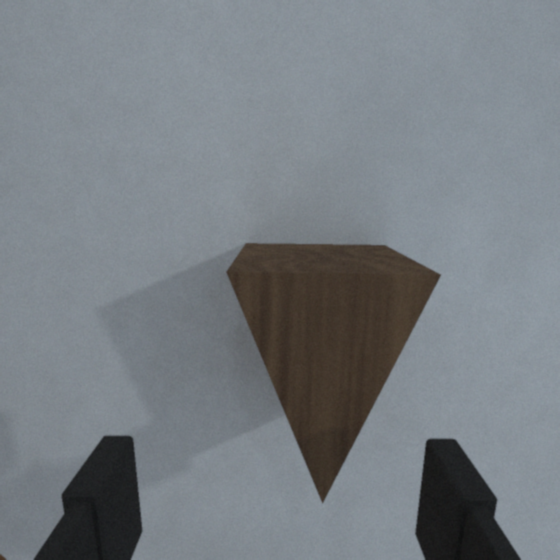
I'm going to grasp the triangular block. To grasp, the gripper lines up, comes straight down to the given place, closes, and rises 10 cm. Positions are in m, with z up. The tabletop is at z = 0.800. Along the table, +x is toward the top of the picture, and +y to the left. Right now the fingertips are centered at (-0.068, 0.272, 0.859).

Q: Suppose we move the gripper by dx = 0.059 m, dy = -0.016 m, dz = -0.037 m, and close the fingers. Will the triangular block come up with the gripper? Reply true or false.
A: false

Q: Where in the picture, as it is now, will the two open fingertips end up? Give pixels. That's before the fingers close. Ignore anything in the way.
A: (232, 186) and (450, 188)

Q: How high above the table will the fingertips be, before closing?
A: 0.023 m

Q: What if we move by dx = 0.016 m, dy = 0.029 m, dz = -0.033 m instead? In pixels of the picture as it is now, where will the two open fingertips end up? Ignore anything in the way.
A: (75, 346) and (279, 348)

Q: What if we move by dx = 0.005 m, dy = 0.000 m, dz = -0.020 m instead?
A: (166, 406) and (392, 408)
